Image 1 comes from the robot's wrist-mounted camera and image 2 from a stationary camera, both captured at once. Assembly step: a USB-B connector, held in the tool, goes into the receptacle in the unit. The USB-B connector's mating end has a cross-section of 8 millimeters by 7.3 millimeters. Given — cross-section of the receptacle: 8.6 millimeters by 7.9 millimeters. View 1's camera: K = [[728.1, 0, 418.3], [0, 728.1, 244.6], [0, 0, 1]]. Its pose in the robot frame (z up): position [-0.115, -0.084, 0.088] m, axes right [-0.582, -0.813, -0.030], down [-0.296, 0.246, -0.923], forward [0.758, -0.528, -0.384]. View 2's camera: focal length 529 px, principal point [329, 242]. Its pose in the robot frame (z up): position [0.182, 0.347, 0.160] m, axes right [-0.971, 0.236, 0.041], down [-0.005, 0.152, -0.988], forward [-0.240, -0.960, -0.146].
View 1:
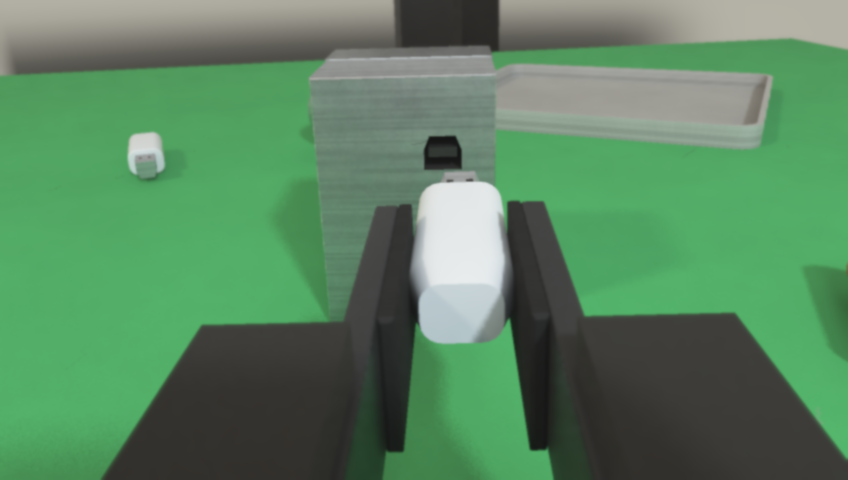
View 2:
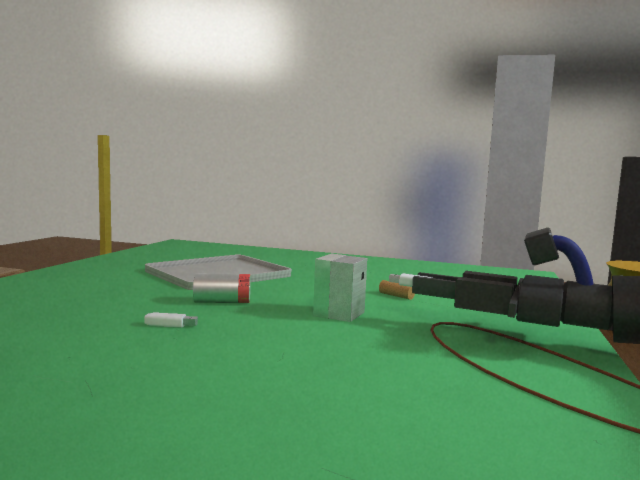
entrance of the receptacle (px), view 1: [442, 152]
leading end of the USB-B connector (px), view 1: [460, 189]
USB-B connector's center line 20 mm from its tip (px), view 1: [460, 229]
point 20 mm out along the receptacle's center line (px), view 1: [441, 179]
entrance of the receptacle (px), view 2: [362, 275]
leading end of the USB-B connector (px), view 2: [390, 277]
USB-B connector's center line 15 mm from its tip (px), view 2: [403, 279]
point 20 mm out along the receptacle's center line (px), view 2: [380, 278]
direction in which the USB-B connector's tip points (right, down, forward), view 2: [-0.91, -0.11, 0.41]
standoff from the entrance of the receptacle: 29.1 mm
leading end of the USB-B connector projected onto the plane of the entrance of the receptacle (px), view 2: [364, 274]
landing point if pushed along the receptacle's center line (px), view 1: [458, 148]
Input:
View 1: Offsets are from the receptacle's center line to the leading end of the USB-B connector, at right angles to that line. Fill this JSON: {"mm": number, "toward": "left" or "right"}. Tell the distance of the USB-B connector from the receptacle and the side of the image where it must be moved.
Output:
{"mm": 3.6, "toward": "left"}
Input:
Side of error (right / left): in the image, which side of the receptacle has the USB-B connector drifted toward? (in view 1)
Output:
Right
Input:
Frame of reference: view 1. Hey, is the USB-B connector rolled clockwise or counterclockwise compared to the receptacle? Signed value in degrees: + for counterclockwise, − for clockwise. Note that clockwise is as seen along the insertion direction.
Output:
1
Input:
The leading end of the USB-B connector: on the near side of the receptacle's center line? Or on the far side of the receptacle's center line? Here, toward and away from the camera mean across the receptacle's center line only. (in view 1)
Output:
near side
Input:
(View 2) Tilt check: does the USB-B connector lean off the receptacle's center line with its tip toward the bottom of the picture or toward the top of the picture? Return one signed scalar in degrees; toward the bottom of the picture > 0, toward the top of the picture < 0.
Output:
-1
